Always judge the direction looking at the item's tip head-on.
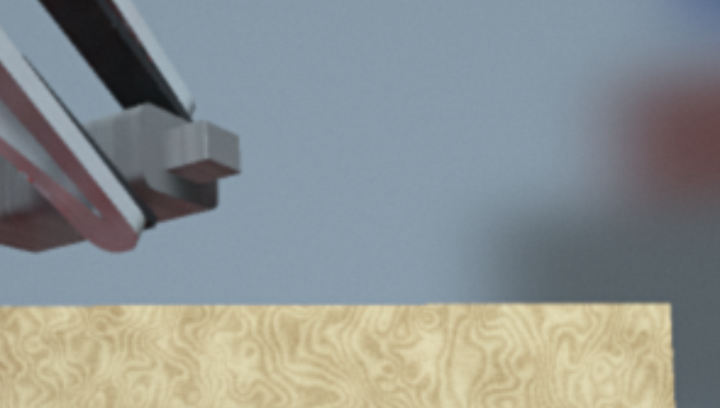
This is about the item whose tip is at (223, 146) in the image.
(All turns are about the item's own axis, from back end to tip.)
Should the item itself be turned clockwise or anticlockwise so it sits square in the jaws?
Clockwise

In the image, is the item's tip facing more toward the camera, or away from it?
Toward
